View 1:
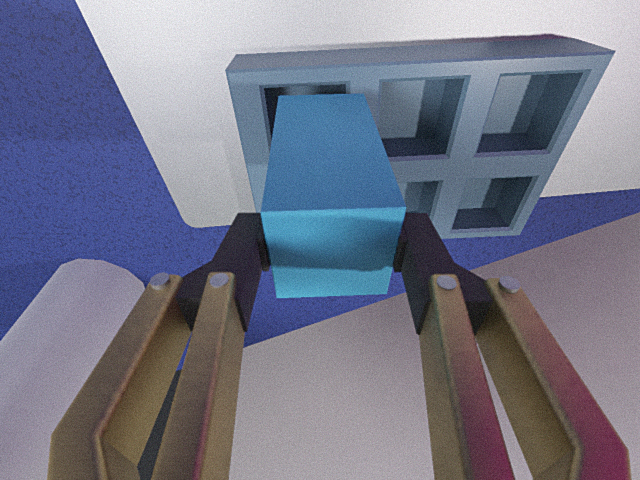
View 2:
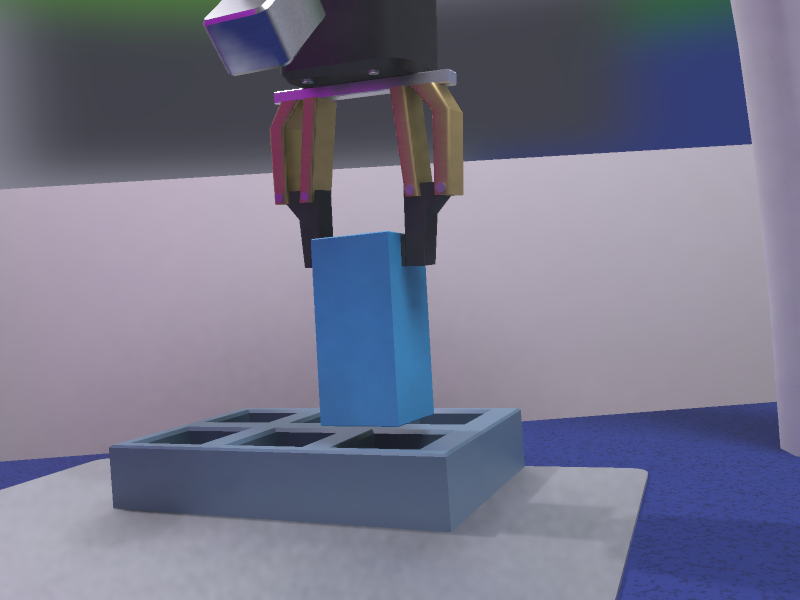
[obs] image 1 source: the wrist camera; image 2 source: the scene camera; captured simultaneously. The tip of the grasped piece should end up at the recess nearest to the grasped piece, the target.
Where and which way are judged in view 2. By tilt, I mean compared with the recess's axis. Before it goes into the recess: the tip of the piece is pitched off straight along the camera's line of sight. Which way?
Toward the lens

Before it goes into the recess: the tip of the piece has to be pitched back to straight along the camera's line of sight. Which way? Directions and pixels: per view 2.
Away from the lens

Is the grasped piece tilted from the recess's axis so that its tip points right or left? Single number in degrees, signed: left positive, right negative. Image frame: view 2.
+1

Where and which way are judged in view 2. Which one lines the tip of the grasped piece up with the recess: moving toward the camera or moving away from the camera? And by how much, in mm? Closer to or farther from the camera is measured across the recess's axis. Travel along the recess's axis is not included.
Toward, 3.5 mm

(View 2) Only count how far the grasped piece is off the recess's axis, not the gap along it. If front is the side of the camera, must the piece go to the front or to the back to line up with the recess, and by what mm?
To the front, 3.5 mm.

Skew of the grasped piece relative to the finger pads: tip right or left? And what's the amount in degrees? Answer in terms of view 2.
Right, 4°
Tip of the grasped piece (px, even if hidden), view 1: (321, 134)
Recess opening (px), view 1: (307, 127)
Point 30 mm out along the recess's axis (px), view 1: (307, 153)
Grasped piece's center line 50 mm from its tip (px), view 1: (326, 190)
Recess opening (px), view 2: (393, 438)
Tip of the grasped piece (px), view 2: (378, 420)
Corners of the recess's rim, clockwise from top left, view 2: (334, 446), (374, 429), (449, 430), (416, 448)
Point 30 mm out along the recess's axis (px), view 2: (389, 375)
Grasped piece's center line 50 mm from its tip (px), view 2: (373, 316)
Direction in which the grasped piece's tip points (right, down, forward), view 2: [0.06, 1.00, -0.02]
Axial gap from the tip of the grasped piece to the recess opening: 8.6 mm
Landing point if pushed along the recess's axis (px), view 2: (380, 438)
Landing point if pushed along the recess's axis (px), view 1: (321, 127)

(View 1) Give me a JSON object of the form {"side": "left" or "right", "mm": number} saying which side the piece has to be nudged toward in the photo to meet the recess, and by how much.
{"side": "left", "mm": 7.4}

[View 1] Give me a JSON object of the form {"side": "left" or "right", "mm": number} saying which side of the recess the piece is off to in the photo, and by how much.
{"side": "right", "mm": 7.4}
